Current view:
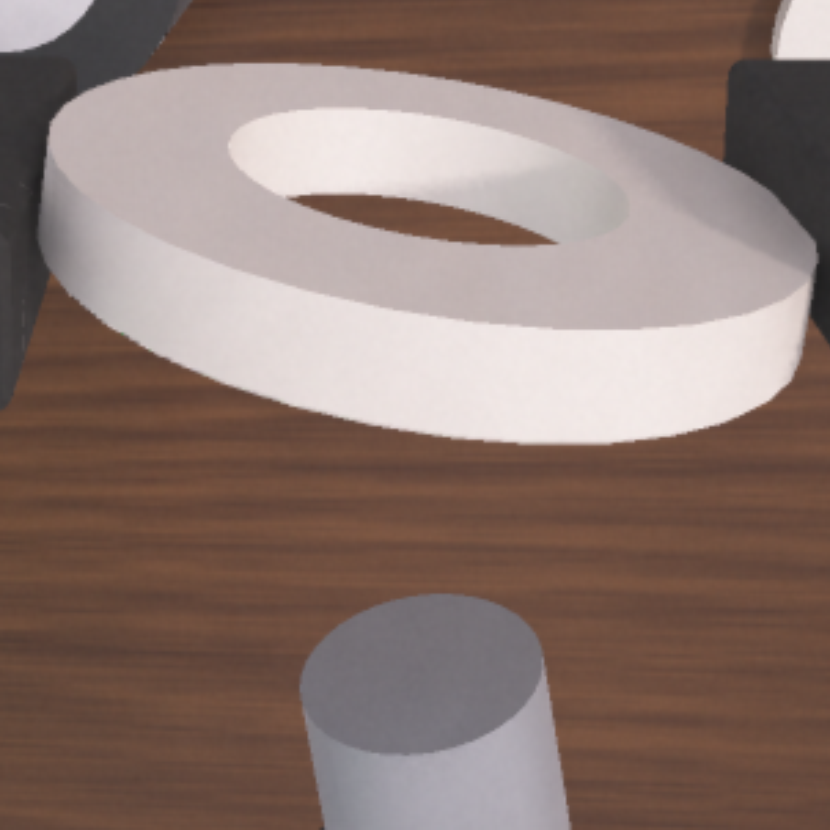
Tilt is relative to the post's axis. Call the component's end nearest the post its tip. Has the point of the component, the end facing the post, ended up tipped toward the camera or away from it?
Toward the camera

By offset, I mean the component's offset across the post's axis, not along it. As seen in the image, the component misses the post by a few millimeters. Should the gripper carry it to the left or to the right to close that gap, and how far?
To the left, 4.0 mm

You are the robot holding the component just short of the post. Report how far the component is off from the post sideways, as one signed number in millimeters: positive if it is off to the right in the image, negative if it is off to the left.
+4.0 mm

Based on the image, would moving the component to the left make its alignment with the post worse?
No

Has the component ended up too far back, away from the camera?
No

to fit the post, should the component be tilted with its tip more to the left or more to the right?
right
